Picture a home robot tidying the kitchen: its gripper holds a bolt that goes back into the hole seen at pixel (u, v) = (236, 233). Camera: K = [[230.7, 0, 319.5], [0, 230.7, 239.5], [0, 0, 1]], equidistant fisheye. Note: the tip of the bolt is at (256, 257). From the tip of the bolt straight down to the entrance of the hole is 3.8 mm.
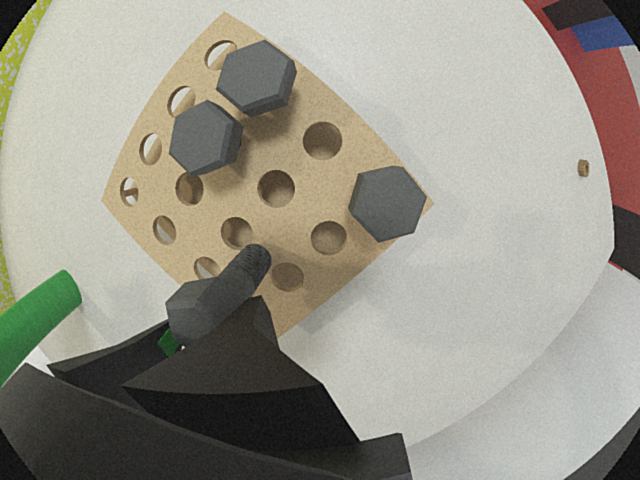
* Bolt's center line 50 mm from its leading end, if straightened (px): (217, 328)
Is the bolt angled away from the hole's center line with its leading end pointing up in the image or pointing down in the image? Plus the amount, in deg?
Up, 2°
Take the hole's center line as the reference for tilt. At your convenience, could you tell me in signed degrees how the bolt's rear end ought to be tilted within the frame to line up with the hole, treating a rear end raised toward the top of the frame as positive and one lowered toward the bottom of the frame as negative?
+2°
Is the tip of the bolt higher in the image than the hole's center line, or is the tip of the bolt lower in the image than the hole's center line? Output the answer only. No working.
Lower
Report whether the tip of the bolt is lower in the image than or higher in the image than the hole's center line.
Lower
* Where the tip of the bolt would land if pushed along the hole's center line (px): (258, 254)
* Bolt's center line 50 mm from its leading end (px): (204, 329)
